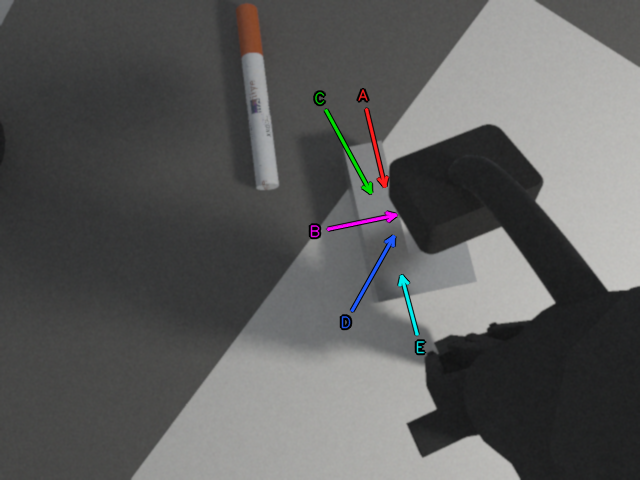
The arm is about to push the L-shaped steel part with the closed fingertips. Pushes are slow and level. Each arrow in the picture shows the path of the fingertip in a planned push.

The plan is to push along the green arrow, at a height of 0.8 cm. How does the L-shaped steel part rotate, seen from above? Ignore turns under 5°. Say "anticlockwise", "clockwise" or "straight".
straight
